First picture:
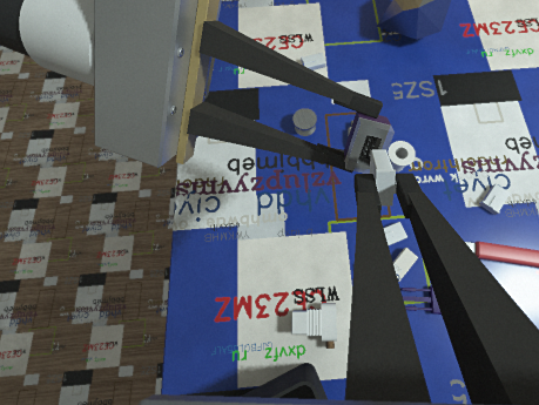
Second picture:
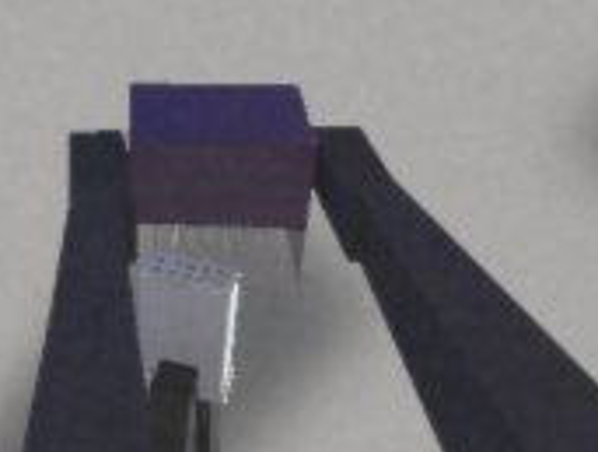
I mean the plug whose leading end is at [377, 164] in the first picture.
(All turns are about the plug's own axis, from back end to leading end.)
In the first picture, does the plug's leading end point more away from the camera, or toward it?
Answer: away
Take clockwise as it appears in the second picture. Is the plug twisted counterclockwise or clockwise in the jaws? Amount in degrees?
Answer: 0°
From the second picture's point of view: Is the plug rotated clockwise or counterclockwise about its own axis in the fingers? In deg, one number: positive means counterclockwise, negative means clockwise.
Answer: 0
